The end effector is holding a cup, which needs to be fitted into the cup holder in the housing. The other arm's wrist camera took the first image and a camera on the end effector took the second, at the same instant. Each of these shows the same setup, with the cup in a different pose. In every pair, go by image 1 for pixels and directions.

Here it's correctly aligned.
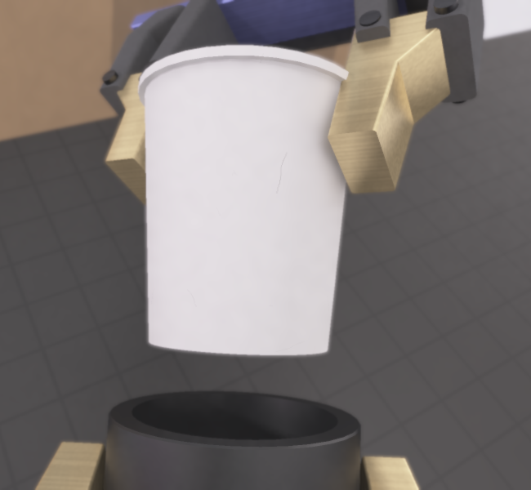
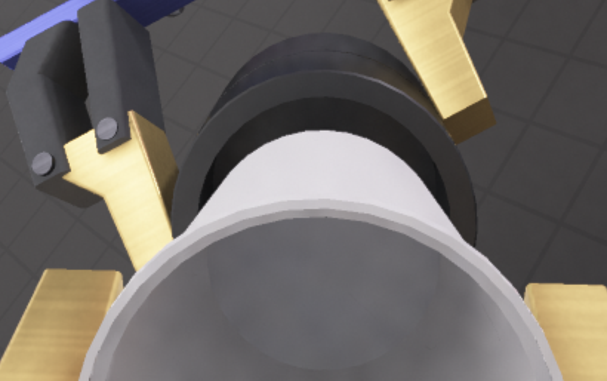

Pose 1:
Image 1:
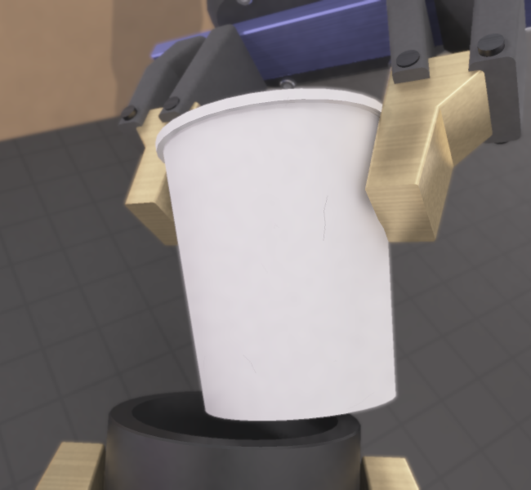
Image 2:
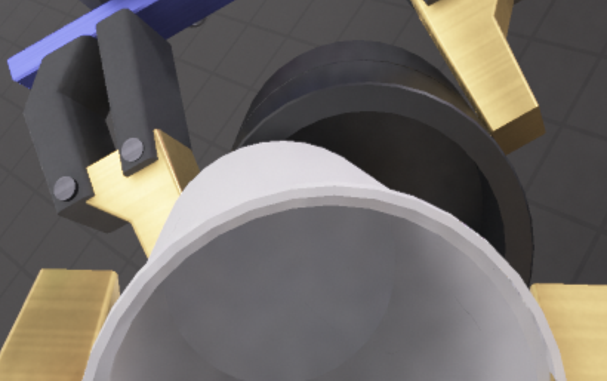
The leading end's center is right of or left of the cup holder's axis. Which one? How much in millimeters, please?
right, 13.9 mm
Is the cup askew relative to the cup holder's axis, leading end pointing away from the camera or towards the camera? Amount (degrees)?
towards, 1°
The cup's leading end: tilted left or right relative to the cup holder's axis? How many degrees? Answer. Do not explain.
right, 8°
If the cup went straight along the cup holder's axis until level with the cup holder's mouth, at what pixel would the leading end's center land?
[298, 421]
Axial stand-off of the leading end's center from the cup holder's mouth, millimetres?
4.6 mm

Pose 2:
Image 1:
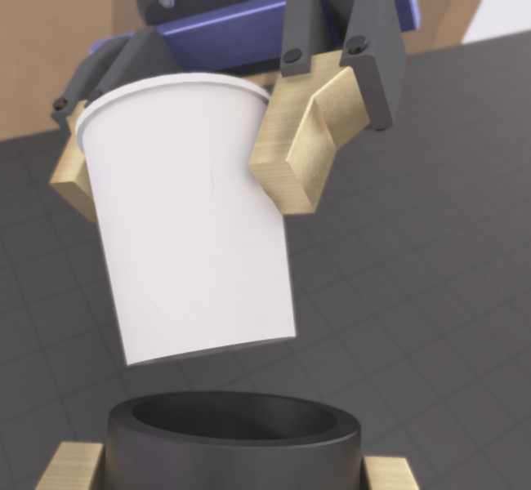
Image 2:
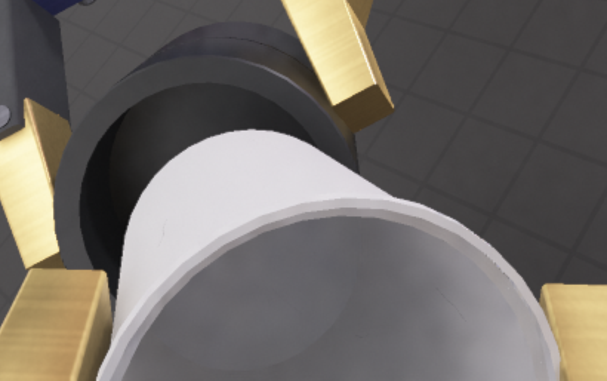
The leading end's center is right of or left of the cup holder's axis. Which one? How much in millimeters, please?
left, 5.8 mm
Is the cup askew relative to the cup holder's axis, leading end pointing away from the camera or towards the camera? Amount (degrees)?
towards, 7°
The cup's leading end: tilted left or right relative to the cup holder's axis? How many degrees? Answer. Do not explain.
right, 12°
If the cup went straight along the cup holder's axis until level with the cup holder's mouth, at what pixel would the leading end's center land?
[210, 405]
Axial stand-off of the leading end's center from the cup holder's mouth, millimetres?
12.7 mm

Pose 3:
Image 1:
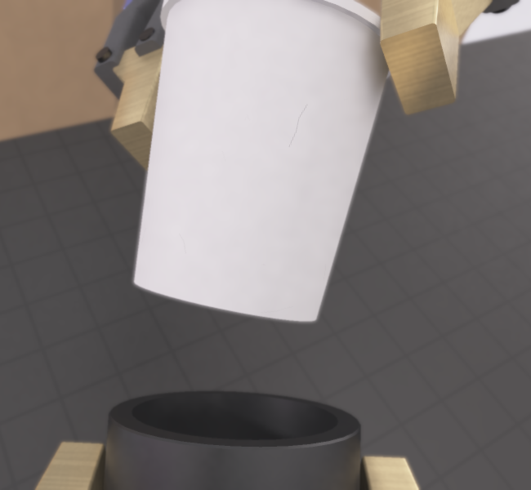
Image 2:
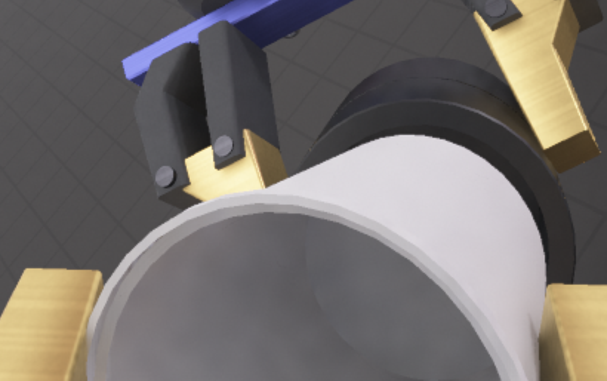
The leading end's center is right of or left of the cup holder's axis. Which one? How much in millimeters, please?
left, 3.3 mm
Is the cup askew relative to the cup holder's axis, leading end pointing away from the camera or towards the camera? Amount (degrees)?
away, 5°
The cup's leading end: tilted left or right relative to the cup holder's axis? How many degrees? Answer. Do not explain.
left, 9°
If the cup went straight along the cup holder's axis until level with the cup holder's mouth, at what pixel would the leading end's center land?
[219, 417]
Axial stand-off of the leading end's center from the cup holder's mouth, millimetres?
25.2 mm

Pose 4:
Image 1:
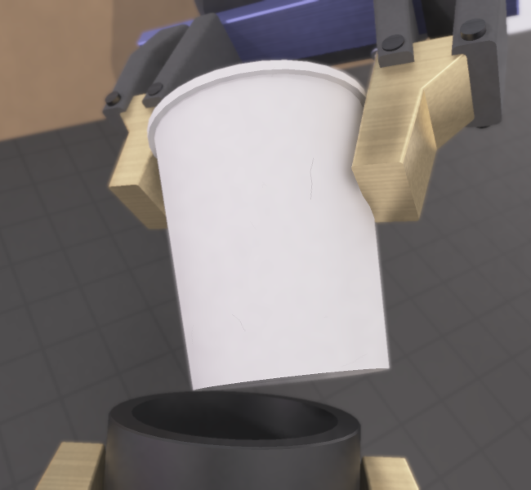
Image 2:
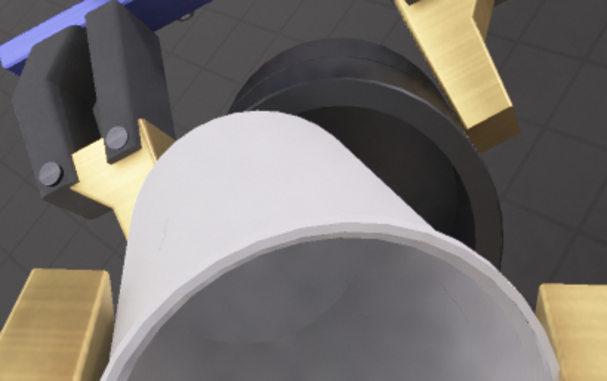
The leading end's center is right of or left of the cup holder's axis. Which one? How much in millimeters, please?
right, 11.5 mm
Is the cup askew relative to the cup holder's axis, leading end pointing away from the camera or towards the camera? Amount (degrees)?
towards, 11°
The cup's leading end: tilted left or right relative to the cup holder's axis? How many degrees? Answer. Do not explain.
right, 9°
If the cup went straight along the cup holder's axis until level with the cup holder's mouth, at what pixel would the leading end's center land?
[288, 426]
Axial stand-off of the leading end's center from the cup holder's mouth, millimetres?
9.2 mm
